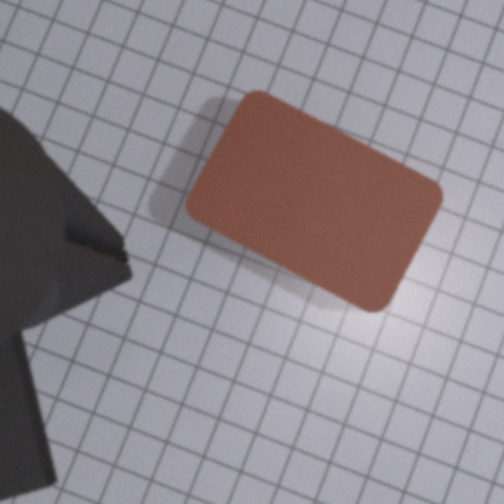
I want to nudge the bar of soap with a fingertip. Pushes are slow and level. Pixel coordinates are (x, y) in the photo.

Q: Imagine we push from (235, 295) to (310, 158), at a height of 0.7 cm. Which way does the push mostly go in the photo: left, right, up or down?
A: up

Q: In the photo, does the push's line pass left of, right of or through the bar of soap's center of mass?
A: Left of it

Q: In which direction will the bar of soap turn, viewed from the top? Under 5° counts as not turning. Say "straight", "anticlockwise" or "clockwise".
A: clockwise
